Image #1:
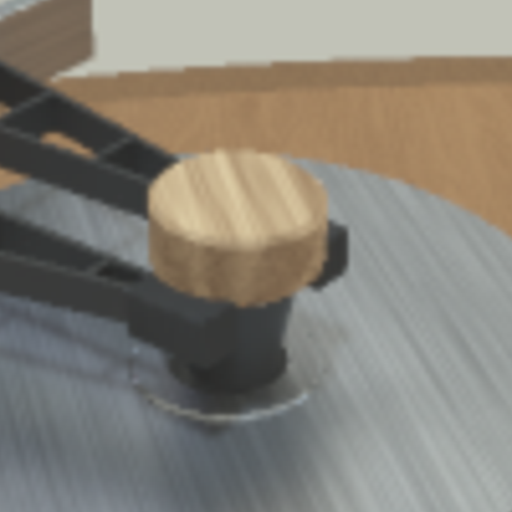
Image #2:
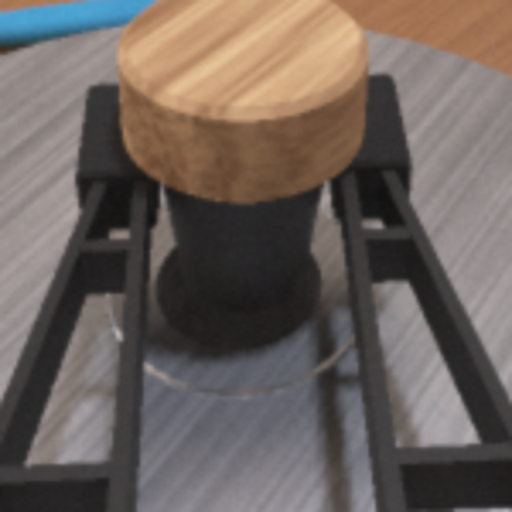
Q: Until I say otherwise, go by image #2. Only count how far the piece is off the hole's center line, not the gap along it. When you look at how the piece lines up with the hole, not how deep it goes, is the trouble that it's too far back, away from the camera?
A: Yes

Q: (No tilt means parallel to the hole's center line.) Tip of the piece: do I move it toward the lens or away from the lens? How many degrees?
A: Away from the lens, 4°

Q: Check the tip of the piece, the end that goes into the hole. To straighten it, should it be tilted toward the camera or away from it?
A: Away from it

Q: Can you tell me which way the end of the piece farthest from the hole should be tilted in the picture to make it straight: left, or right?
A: Left

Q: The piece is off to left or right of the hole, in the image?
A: Right

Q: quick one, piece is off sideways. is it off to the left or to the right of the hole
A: to the right

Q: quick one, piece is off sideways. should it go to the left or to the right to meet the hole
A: to the left
